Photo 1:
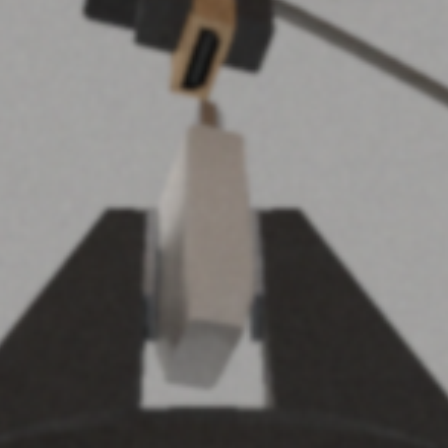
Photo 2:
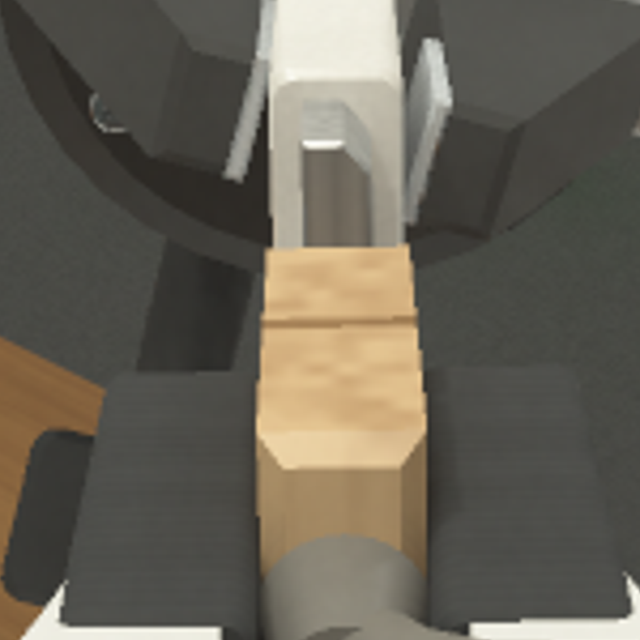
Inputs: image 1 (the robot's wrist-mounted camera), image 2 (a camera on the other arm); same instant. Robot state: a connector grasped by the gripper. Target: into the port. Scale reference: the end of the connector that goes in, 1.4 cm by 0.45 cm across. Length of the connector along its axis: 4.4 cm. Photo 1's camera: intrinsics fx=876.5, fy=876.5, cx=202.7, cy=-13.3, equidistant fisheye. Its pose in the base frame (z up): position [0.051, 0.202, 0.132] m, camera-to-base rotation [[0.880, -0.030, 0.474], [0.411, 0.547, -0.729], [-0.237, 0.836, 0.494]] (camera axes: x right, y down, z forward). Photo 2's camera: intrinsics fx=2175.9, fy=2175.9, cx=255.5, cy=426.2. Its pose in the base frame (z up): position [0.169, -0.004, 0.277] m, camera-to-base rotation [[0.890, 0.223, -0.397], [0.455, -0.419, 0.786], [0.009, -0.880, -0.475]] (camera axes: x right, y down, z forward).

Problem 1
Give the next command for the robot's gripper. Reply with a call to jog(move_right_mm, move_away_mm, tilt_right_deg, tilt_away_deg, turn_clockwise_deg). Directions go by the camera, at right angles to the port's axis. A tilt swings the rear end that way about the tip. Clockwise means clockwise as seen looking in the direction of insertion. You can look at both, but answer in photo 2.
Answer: jog(0.0, 0.0, 0, 0, 0)
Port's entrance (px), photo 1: (201, 61)
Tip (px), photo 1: (201, 135)
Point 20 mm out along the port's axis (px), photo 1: (201, 128)
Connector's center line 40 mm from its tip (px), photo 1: (202, 329)
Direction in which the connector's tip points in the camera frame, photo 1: [0.00, -0.47, 0.88]
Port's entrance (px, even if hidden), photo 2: (340, 388)
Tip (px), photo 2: (338, 246)
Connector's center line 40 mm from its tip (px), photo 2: (336, 66)
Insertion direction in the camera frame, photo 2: [-0.03, 0.44, -0.90]
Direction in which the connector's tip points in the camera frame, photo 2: [-0.03, 0.44, -0.90]
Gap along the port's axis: 21.9 mm
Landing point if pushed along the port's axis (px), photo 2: (340, 388)
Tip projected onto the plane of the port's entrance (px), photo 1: (201, 61)
